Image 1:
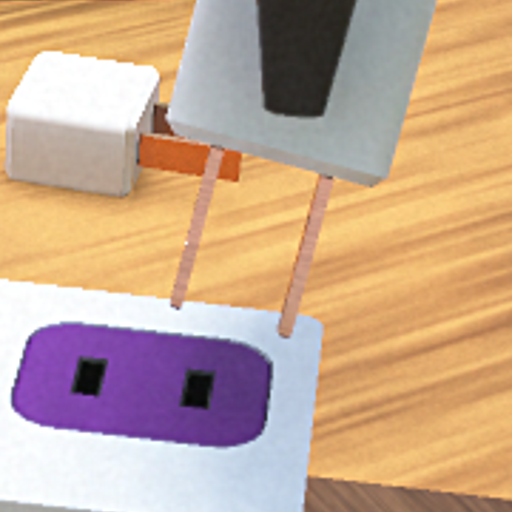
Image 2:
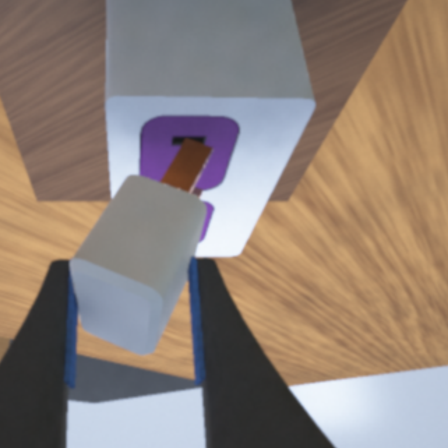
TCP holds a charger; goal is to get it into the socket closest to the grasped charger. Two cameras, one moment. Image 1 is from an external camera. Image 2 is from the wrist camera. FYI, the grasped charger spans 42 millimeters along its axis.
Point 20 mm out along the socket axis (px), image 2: (190, 226)
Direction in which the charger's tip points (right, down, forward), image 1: [-0.26, 0.95, 0.18]
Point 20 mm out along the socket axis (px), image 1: (155, 231)
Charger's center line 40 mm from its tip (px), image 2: (118, 307)
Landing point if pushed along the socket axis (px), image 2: (192, 132)
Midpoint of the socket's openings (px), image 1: (143, 382)
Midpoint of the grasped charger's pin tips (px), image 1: (229, 321)
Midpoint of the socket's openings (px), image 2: (185, 157)
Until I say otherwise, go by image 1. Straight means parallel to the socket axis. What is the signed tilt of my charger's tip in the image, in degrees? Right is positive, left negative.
-10°
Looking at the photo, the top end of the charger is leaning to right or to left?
right
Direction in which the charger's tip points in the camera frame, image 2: [0.39, -0.76, 0.52]
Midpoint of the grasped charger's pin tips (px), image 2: (195, 166)
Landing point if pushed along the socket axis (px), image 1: (222, 393)
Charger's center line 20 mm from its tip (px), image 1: (275, 149)
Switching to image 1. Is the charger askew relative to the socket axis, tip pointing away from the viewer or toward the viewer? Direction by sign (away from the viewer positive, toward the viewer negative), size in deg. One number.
-25
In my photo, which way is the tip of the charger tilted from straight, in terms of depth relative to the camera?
Toward the camera
